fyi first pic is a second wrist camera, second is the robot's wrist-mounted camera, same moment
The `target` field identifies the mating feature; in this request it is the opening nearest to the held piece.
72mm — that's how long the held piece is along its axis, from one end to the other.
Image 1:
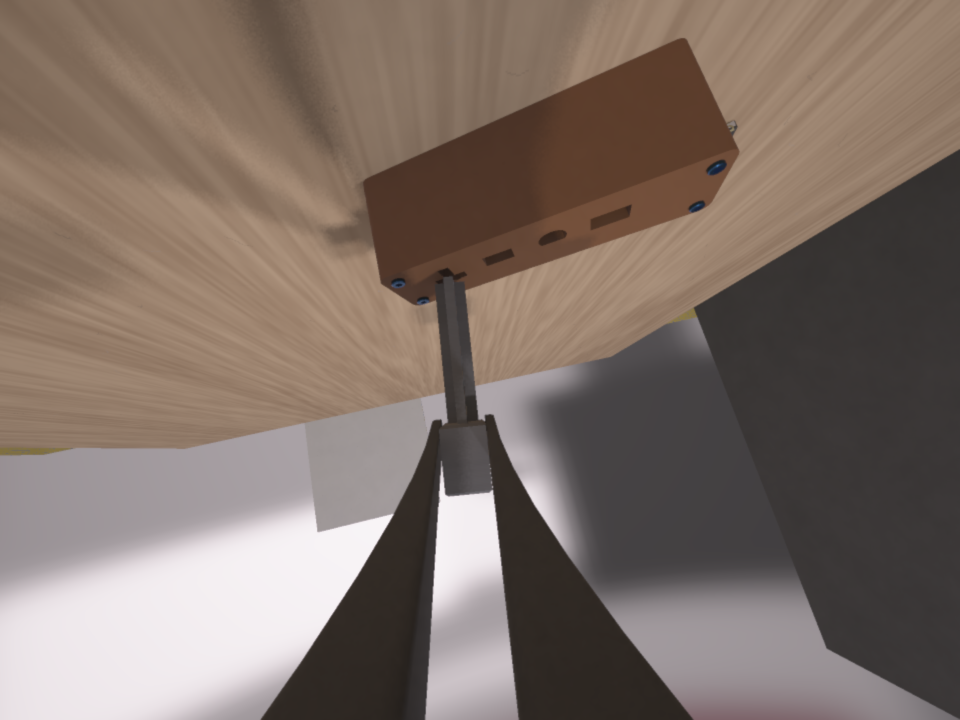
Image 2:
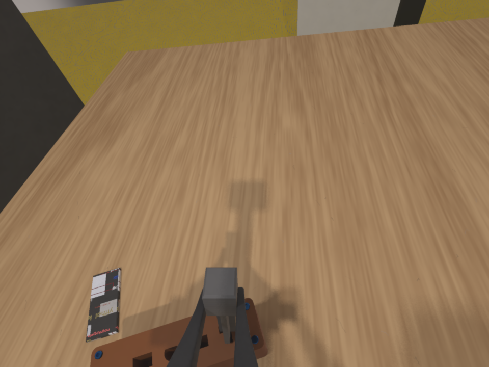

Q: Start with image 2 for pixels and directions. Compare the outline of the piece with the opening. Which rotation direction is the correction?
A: Counterclockwise
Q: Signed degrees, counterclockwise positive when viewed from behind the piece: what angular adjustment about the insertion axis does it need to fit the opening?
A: +15
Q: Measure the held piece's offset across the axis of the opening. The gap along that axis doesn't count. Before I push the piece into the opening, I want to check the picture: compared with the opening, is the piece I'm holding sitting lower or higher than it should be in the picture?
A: lower
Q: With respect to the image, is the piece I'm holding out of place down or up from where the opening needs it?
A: down
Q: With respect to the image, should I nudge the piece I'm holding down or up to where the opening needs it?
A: up
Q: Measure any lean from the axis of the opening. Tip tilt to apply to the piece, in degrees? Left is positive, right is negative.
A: -7°
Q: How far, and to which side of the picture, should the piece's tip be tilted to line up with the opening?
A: 7° to the right
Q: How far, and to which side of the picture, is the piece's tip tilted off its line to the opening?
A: 7° to the left
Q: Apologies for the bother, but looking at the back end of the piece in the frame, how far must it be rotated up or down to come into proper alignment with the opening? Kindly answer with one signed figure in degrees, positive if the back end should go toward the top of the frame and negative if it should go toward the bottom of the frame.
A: -7°
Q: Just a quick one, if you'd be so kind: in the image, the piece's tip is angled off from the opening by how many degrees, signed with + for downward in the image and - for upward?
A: +7°
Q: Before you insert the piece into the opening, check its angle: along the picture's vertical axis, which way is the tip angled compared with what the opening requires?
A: Down
